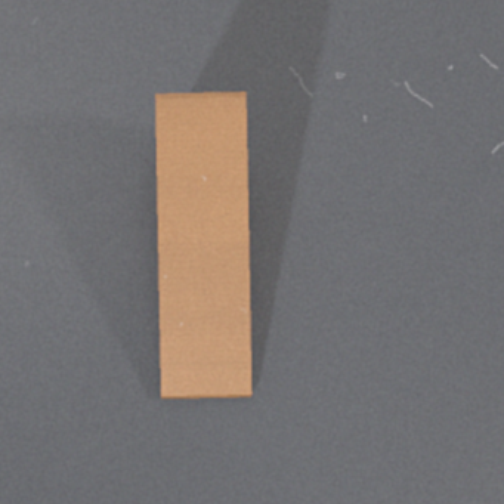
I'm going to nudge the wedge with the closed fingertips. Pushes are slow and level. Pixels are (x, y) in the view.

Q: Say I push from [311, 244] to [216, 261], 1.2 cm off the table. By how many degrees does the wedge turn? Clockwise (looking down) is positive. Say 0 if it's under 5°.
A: 25
